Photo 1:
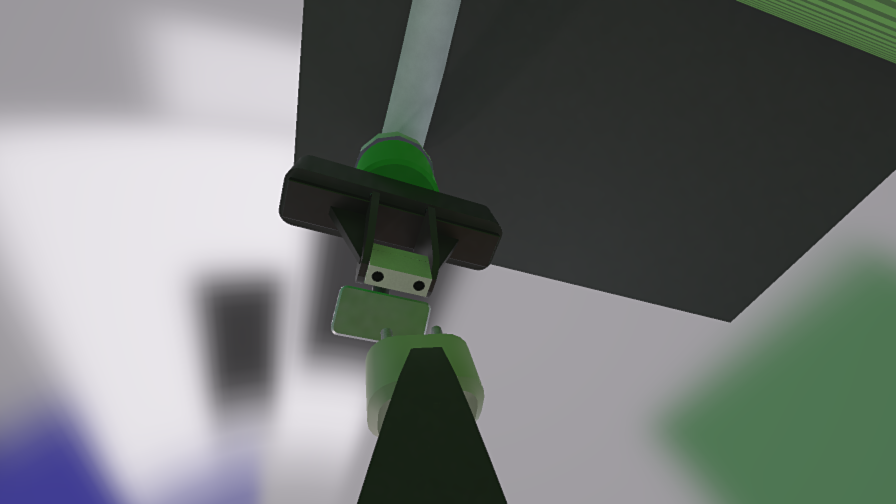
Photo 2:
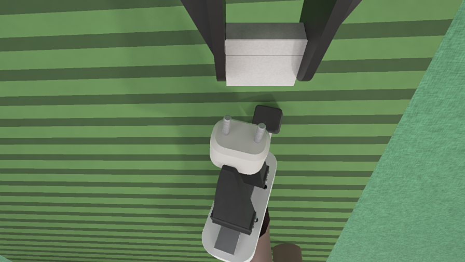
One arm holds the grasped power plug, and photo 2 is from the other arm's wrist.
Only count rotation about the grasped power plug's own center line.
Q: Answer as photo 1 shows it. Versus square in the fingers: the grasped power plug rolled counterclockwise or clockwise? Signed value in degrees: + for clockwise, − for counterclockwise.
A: 5.5
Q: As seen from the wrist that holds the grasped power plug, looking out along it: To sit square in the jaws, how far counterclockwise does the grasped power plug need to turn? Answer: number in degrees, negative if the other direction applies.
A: 5.5
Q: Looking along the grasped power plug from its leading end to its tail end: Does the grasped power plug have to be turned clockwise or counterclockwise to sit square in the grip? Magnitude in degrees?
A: Clockwise, 5.5°
